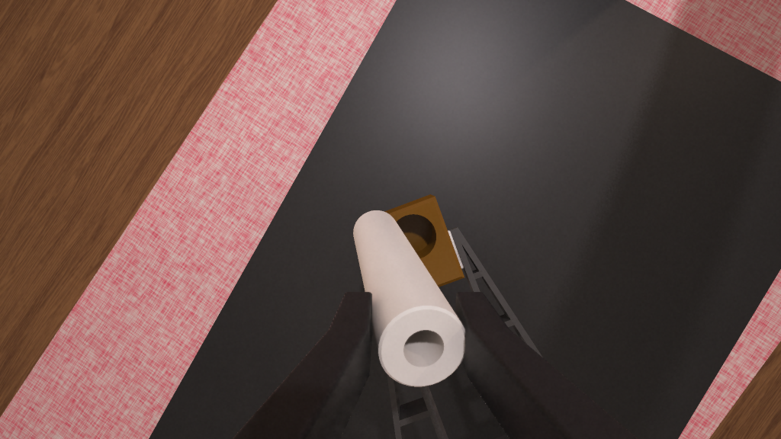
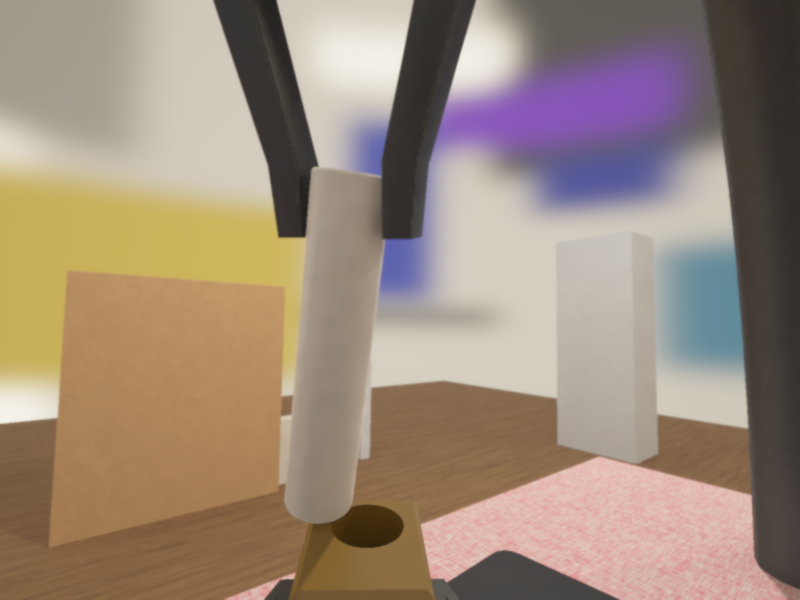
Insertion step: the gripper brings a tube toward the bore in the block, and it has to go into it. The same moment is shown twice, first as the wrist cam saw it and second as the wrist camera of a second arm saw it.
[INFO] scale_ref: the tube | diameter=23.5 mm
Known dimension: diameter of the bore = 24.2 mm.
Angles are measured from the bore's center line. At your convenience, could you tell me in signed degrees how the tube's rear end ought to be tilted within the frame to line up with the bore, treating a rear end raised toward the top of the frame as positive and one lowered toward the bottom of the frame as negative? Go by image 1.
+8.1°
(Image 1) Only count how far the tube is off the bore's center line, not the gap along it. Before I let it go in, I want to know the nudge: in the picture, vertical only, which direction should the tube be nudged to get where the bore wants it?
Down
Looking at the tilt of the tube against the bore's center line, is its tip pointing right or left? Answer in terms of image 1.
Left
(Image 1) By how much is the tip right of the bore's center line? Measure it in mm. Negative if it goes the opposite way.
-19.6
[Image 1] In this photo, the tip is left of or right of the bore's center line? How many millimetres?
Left, 19.6 mm
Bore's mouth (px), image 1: [413, 237]
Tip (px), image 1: [375, 232]
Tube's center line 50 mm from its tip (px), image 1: [389, 266]
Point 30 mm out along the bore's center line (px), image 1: [417, 246]
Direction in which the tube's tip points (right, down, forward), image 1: [-0.14, -0.24, 0.96]
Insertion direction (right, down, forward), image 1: [0.00, -0.10, 0.99]
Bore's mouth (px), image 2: [367, 524]
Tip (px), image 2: [319, 498]
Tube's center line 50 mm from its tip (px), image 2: [332, 366]
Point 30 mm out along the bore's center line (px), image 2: [370, 435]
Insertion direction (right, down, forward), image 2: [-0.04, 1.00, 0.06]
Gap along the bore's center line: 3.6 mm
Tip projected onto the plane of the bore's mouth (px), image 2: [318, 507]
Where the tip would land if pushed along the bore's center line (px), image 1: [376, 231]
